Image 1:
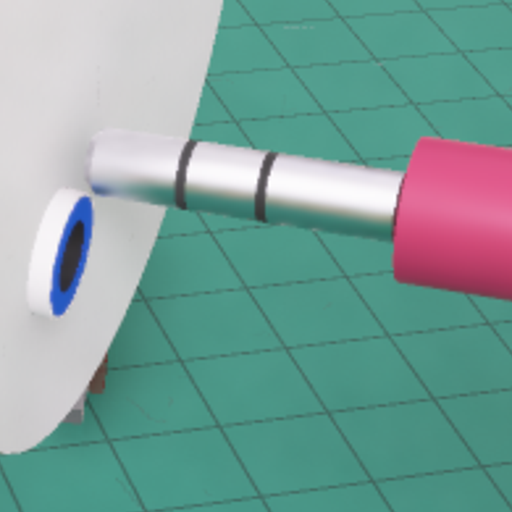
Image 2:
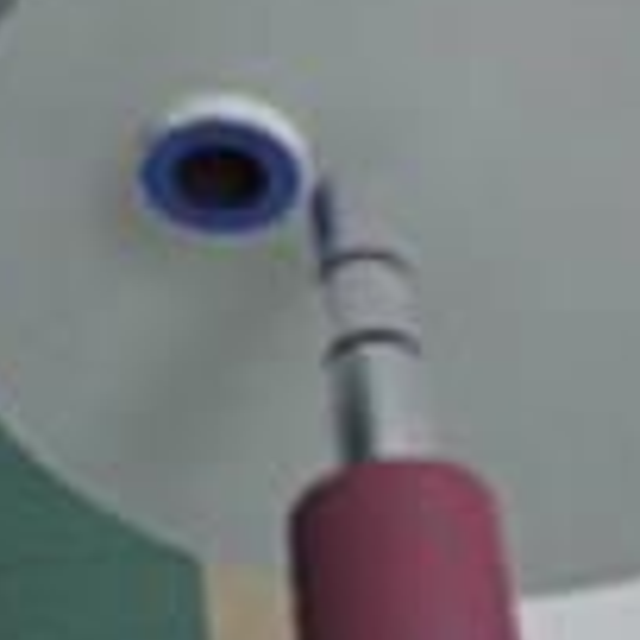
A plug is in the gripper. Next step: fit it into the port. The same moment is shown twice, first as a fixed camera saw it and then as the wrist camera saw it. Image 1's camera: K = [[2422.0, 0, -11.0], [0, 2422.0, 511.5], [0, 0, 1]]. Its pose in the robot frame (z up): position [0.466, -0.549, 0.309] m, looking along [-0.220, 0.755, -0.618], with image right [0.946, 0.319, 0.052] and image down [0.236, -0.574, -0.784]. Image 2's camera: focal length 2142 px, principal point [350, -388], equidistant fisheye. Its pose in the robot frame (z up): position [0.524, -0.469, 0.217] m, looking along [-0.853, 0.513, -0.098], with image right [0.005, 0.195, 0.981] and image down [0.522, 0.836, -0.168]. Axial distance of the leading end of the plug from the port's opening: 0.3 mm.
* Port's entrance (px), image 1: [71, 256]
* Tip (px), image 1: [92, 159]
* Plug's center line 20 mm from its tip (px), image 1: [301, 192]
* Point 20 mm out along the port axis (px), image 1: [275, 307]
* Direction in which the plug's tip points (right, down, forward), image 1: [-0.93, -0.19, 0.31]
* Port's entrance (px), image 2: [219, 178]
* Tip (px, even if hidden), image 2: [351, 192]
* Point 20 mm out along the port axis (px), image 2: [204, 392]
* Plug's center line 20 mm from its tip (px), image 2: [377, 402]
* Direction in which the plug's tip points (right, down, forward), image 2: [-0.08, -0.47, 0.88]
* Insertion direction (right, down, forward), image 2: [0.00, -0.49, 0.87]
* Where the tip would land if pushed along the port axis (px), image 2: [351, 188]
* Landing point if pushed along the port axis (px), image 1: [88, 159]
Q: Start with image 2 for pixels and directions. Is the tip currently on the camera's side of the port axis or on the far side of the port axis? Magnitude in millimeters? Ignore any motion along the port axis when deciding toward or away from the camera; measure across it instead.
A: Far side, 0.5 mm
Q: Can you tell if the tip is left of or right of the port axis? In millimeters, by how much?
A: Right, 9.5 mm
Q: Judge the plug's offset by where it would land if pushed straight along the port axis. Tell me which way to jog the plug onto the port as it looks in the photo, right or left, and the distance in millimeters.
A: Left, 9.5 millimeters
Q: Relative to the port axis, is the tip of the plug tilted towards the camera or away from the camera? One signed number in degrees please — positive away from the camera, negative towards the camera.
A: 1.4
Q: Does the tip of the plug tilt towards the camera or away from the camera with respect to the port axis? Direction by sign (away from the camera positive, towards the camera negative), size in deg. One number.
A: 1.4
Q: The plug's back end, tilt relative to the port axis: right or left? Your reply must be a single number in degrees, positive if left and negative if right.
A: -4.9
